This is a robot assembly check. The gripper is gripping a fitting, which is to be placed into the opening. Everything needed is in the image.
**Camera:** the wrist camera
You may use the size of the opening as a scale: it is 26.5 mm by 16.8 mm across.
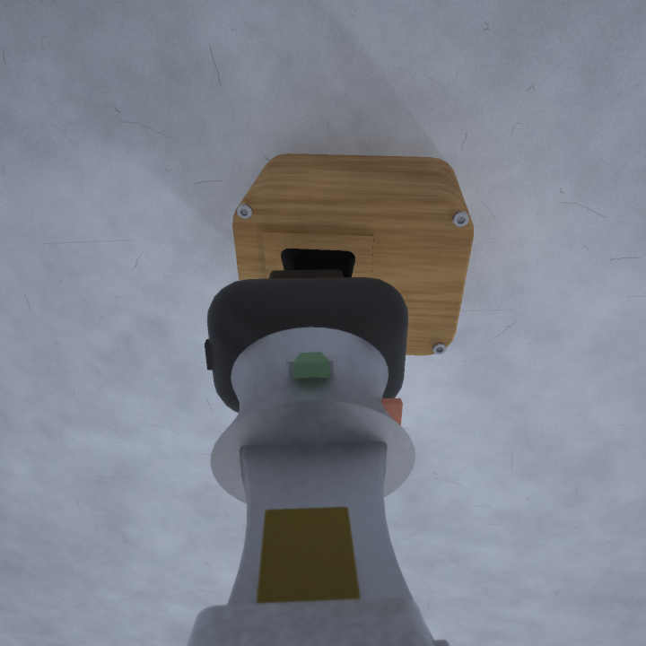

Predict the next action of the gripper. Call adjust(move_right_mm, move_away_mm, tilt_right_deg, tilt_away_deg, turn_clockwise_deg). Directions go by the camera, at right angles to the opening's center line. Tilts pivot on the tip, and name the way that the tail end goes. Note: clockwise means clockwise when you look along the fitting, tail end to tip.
adjust(2.3, 0.3, -6, 12, 0)
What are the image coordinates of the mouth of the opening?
[318, 270]
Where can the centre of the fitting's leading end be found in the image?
[306, 289]
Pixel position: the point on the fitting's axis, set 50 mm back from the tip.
[309, 362]
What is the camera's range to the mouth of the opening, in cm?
17.5 cm
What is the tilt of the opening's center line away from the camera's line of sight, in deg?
29°
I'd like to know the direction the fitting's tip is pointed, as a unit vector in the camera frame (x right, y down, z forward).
[-0.05, -0.42, 0.91]
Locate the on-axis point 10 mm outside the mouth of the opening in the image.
[314, 284]
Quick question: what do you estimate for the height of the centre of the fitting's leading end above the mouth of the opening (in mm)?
14.5 mm
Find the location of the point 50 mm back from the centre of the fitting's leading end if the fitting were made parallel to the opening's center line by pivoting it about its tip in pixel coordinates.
[279, 391]
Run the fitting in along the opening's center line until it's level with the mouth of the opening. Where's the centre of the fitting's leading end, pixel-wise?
[311, 268]
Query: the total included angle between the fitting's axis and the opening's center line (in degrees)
13°
